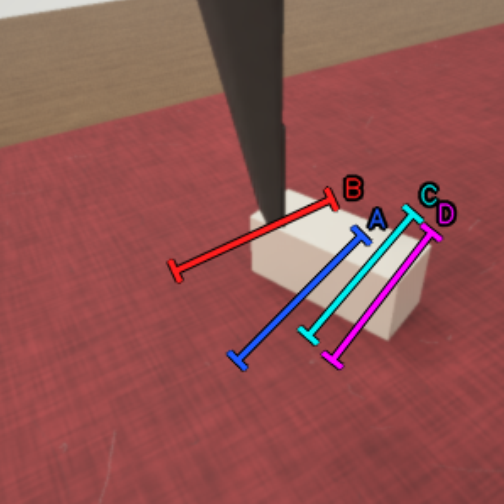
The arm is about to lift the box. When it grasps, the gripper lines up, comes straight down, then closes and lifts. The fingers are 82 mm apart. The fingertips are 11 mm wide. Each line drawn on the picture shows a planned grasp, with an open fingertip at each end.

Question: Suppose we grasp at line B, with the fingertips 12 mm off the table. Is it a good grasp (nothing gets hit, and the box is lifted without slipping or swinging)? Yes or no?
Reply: No
